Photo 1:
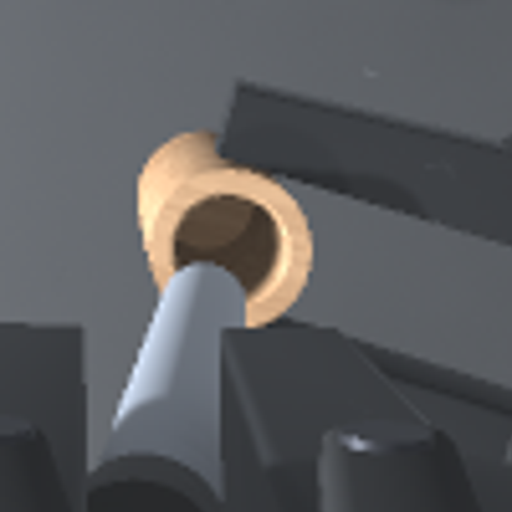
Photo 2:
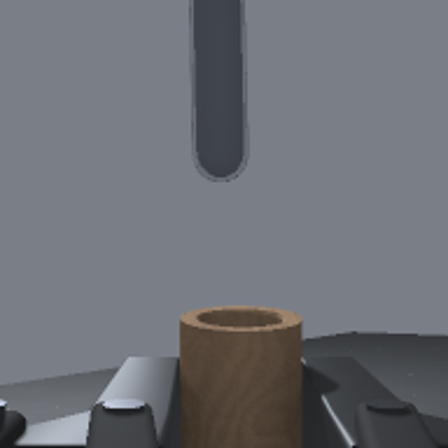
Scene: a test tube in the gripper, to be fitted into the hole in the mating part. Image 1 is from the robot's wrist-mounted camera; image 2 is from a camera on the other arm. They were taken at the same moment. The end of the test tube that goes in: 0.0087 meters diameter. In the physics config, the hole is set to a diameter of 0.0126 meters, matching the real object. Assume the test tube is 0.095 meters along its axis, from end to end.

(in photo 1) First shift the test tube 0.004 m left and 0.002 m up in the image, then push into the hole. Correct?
Not yet. That move goes the wrong way. Tilt the test tube's back end 6° right, pivoting on its leading end. Move the test tube 0.004 m right and 0.002 m up in the image. Then slide it straight in.
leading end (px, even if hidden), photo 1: (205, 298)
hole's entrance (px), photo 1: (230, 250)
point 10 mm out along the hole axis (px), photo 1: (236, 264)
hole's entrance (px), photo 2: (241, 317)
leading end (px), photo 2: (221, 182)
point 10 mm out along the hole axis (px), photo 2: (241, 251)
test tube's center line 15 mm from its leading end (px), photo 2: (218, 84)
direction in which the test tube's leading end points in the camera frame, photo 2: [0.02, 1.00, -0.05]
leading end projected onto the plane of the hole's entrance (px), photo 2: (220, 313)
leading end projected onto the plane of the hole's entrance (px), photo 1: (194, 267)
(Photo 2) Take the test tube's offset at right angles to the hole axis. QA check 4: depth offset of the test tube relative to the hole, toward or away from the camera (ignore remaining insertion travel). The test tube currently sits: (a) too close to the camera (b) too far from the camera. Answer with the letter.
b
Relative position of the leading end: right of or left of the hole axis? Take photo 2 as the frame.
left
